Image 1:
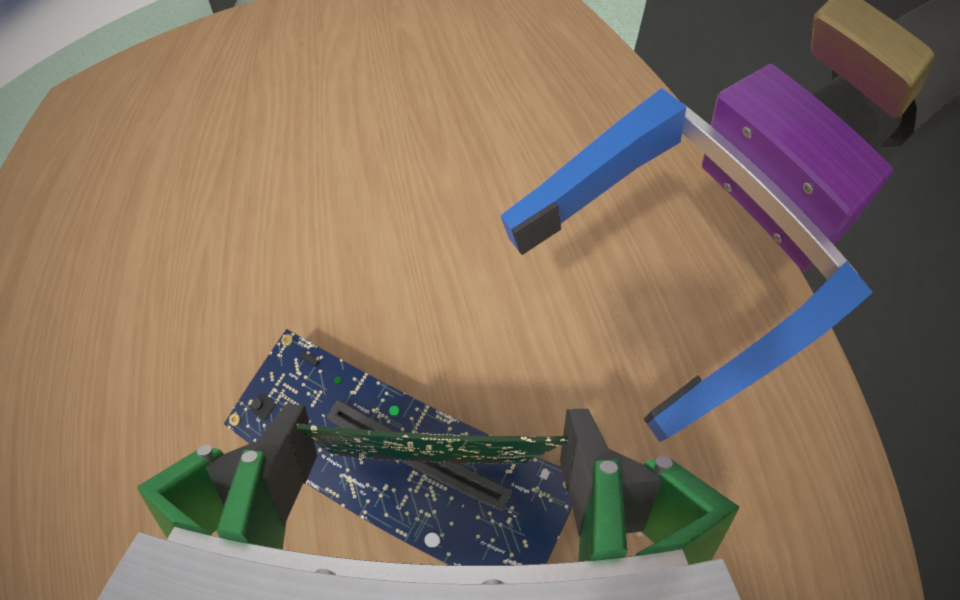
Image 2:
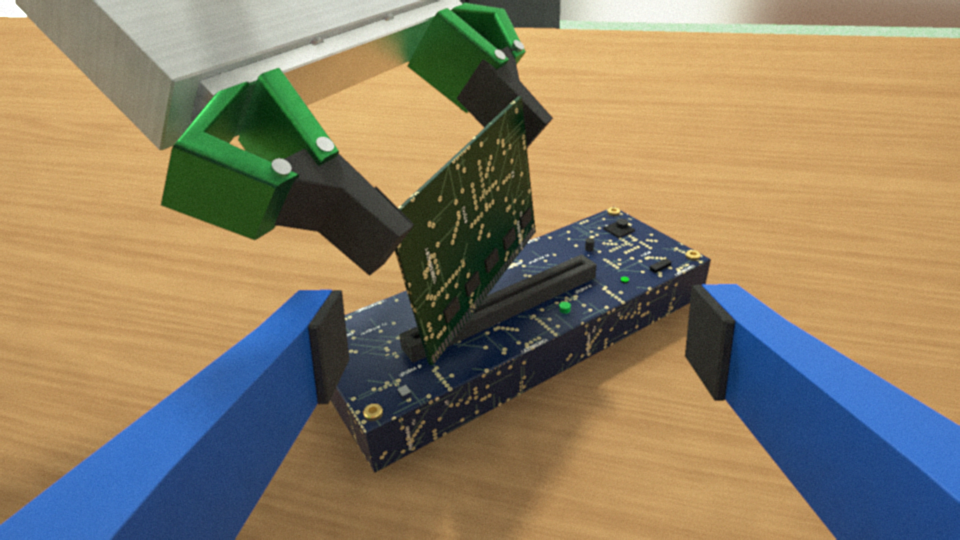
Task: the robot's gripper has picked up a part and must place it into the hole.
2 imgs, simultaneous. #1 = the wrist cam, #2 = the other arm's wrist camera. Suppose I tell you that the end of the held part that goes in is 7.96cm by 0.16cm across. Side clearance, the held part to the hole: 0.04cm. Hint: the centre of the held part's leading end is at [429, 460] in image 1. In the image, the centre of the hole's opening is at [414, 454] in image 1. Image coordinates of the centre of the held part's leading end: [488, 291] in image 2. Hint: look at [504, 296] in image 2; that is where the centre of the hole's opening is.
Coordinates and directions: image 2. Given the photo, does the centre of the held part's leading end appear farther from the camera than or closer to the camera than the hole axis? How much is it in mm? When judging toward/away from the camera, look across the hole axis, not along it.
4 mm closer

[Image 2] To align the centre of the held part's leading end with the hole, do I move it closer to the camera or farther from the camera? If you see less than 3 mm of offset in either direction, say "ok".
farther

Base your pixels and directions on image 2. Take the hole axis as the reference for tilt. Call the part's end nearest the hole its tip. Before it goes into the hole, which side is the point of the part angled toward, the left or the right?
It's angled toward the right.

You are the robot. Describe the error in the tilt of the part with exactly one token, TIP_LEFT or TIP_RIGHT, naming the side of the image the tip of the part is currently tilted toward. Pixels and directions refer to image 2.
TIP_RIGHT
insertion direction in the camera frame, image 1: [-0.01, 0.50, 0.87]
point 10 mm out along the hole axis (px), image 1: [411, 450]

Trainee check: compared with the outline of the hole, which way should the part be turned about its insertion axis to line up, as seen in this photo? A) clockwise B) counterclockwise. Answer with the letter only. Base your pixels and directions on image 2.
A

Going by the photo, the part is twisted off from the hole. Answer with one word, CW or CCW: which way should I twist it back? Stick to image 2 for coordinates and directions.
CW
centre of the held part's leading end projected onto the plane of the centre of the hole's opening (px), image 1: [430, 462]
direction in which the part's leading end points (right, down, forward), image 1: [-0.13, 0.45, 0.88]
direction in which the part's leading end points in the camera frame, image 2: [0.14, 0.76, 0.63]

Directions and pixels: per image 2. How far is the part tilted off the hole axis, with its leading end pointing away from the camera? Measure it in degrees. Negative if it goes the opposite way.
5
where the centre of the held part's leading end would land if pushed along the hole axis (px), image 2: [488, 303]
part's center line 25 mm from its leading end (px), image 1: [430, 452]
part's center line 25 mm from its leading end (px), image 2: [478, 239]
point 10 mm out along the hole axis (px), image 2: [504, 275]

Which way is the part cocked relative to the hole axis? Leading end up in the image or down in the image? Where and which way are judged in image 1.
up

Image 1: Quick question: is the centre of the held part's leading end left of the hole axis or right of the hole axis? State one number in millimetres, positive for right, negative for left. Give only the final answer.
7

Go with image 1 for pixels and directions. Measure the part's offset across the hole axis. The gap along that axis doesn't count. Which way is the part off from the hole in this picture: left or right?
right
